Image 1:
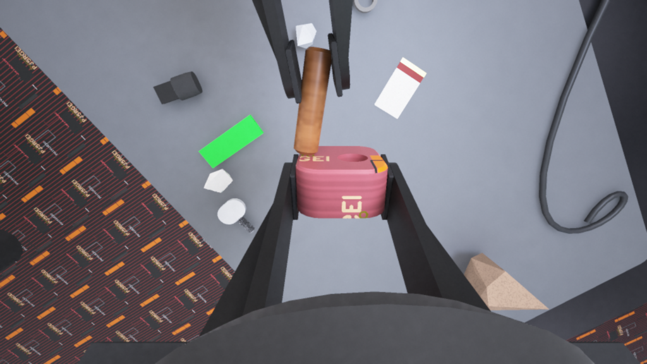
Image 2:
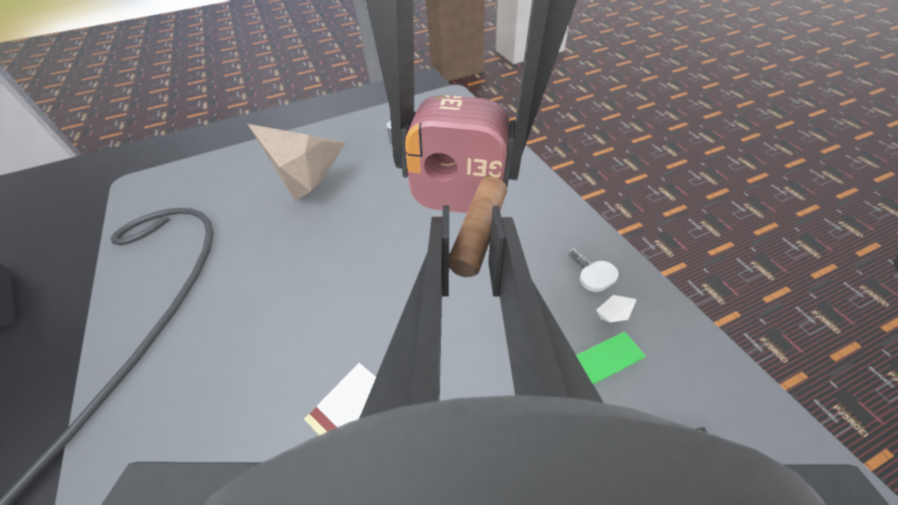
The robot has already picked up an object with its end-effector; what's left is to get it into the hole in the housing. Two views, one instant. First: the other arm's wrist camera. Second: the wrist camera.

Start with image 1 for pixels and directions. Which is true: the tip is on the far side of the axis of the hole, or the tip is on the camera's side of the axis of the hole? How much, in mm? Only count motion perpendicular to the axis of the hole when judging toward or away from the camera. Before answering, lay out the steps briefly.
Image 1: tip at [305, 152], hole at [352, 157]
Image 2: tip at [493, 186], hole at [440, 167]
Let g be the gap along the axis, d the offset away from image 1's camera, and s the offset to the right in image 1
s ≈ -16.9 mm
In image 1 it looks 1.4 mm out along the axis: 0.96 g + 0.26 d + 0.02 s = 1.4
In image 2 it looks 0.9 mm out along the axis: 0.62 g + 0.77 d + 0.17 s = 0.9
Solving: g = 0.6 mm, d = 4.4 mm
=> 4.4 mm to the far side
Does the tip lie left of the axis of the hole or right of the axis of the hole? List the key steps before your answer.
Tip at [305, 152], hole at [352, 157]
Gap along the axis ≈ 0.7 mm
Pushed straight in, it lands at [305, 154]
Its miss has a component of 47.3 px left
Scale that way ≈ 2.8 px/mm
Offset = 47.3 / 2.8 = 16.9 mm
=> Left
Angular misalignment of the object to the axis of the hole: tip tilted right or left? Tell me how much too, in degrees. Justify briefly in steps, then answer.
Tip at [305, 152]
30 mm back along its center line: [317, 64]
If it were straight, that would be at [303, 62]
The difference has a component of 14.2 px right
At about 3.06 px/mm, that's 14.2 / 3.06 = 4.6 mm
Its tail end leans asin(4.6 / 30) = 9° that way, so its tip points left
=> 9° left
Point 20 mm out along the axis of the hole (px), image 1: [354, 97]
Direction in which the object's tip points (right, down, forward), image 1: [-0.15, 0.92, 0.35]
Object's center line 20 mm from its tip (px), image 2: [477, 229]
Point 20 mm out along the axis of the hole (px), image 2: [428, 211]
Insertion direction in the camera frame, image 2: [0.15, -0.75, 0.65]
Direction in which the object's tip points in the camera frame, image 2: [0.31, -0.71, 0.63]
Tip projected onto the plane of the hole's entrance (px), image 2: [493, 185]
